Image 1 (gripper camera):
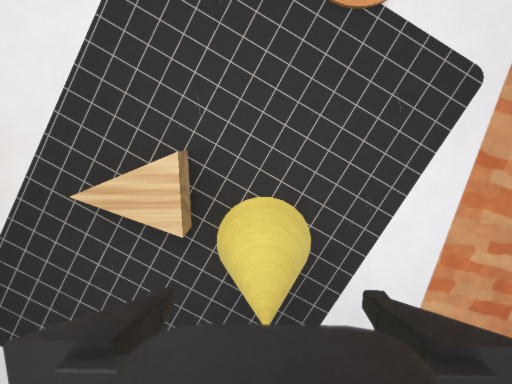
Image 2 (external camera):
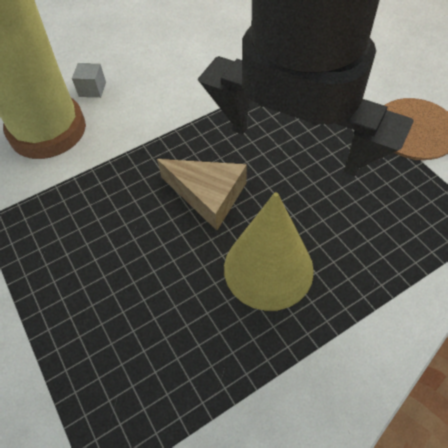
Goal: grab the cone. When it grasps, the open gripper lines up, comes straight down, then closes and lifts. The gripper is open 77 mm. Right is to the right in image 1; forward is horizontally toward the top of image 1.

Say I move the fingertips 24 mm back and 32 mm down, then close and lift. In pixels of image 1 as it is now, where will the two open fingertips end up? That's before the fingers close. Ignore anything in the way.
(193, 306) and (337, 308)

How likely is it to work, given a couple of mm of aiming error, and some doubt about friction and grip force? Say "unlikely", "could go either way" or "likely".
could go either way

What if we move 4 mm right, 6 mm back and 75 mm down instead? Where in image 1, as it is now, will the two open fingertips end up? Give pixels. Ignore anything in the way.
(213, 247) and (329, 248)

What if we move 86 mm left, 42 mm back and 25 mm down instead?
(29, 344) and (175, 346)

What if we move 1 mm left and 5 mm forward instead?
(170, 285) and (359, 288)

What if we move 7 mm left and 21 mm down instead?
(172, 274) and (332, 276)

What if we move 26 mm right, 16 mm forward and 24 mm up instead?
(230, 288) and (471, 291)

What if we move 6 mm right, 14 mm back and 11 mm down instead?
(194, 312) and (364, 314)
